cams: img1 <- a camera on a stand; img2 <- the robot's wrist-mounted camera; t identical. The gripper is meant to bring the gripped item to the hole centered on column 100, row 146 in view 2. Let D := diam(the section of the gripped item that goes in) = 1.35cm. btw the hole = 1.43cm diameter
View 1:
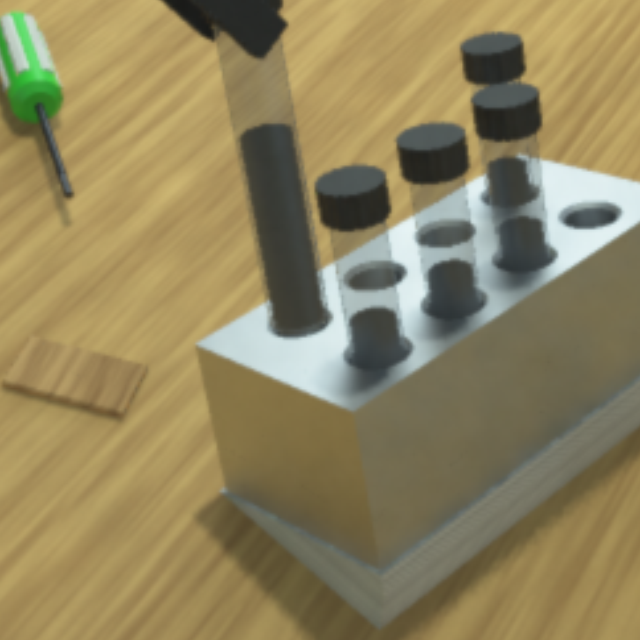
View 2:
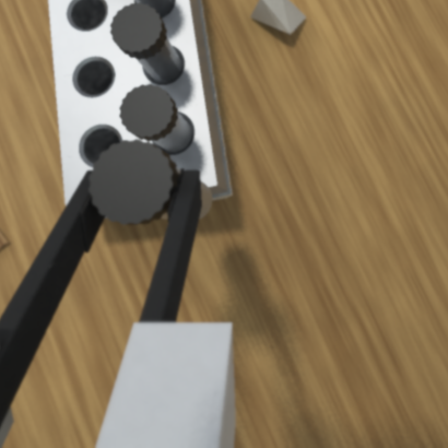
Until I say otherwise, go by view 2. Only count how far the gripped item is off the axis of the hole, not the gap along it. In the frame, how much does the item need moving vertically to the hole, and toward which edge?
21 mm, toward the top edge

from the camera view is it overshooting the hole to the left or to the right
to the right
